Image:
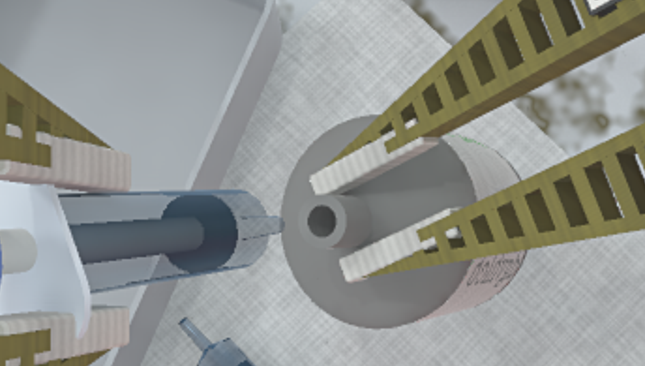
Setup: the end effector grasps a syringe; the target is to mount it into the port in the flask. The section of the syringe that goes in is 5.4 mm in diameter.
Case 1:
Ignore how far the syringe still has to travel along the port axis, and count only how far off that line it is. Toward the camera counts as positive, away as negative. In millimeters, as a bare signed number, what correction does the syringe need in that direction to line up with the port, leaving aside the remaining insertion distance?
4.1

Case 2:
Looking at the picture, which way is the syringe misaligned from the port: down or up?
Down

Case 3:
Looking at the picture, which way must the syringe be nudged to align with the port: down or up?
Up

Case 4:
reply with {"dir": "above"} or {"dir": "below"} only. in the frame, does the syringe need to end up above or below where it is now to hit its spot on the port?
{"dir": "above"}

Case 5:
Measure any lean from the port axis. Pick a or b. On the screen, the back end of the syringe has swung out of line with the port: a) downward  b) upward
a

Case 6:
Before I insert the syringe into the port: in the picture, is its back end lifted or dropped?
Dropped

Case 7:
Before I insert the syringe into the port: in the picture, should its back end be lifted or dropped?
Lifted
